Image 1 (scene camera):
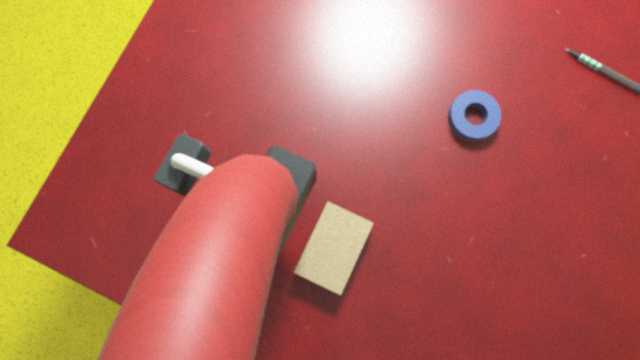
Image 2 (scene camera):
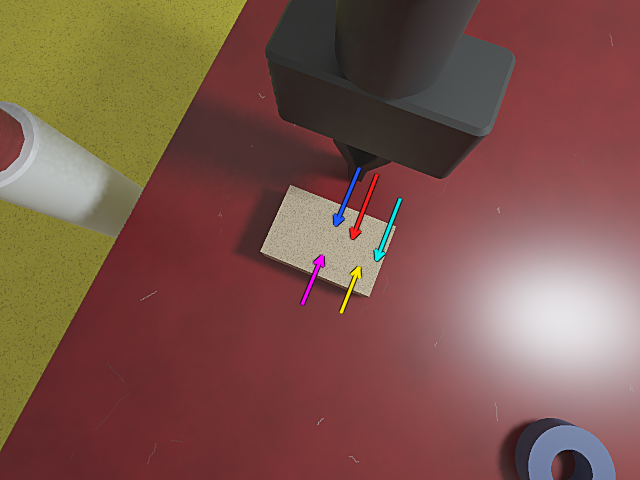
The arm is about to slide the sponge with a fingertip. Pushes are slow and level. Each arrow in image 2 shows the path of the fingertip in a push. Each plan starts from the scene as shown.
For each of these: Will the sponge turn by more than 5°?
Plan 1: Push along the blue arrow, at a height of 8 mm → No
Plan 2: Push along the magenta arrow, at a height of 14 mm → No
